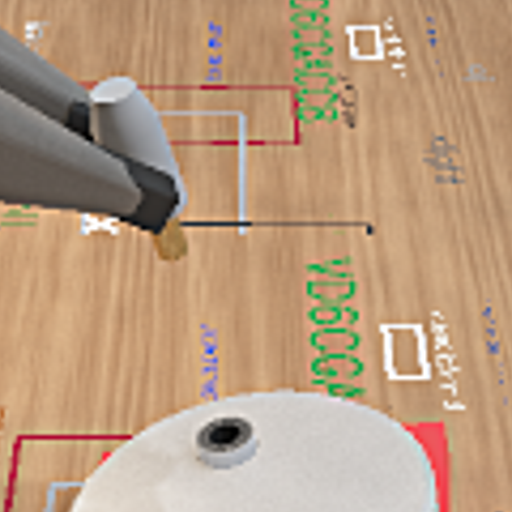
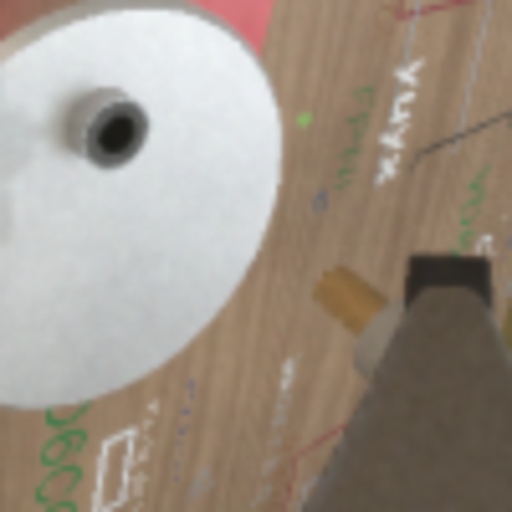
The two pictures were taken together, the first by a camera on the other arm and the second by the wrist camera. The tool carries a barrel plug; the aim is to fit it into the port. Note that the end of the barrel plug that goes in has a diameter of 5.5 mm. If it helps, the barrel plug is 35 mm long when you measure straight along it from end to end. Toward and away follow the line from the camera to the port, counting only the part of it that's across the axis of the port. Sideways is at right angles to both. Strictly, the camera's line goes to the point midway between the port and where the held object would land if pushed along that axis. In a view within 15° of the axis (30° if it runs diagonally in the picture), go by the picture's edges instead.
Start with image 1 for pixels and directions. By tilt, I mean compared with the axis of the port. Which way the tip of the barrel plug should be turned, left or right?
It should be turned to the left.
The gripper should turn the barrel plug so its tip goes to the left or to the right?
So the tip goes to the left.
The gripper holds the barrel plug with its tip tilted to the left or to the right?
The tip is tilted to the right.
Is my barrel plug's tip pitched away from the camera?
Yes.
